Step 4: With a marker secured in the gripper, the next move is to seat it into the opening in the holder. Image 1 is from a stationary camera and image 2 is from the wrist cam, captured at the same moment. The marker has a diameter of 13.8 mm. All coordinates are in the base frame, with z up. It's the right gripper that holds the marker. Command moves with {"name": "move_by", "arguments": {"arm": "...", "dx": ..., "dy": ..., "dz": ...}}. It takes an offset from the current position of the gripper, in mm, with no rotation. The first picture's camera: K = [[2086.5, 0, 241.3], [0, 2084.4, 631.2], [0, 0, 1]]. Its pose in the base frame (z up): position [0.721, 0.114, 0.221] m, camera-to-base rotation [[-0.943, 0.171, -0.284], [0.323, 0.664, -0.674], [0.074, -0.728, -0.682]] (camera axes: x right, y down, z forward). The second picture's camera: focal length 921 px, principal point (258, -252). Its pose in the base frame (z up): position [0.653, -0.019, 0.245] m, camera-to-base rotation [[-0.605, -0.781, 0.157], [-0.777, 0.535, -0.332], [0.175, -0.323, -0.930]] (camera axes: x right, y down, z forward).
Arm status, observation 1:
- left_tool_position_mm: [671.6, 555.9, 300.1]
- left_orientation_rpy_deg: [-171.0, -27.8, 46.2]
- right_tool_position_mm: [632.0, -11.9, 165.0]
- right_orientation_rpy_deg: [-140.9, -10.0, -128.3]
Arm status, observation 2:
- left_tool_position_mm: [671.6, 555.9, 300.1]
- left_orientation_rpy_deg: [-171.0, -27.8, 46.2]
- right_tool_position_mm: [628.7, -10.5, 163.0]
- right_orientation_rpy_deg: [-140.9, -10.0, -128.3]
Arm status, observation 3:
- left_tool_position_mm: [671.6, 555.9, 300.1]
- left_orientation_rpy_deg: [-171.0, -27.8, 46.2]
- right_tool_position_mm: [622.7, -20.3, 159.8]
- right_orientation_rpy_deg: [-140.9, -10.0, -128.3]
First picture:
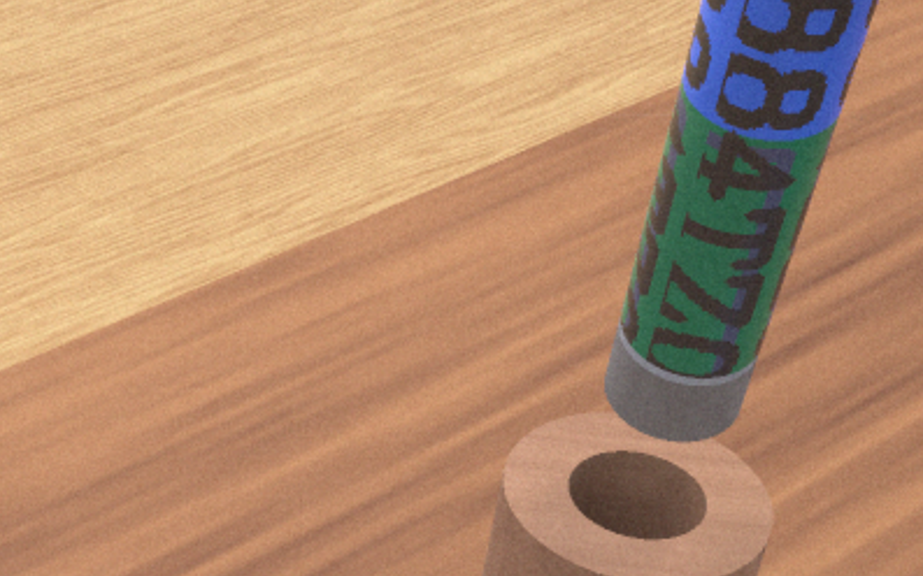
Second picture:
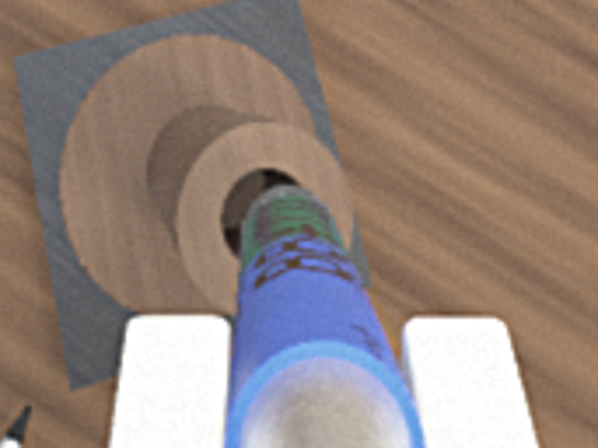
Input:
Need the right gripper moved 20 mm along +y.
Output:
{"name": "move_by", "arguments": {"arm": "right", "dx": 0.0, "dy": 20.0, "dz": 0.0}}
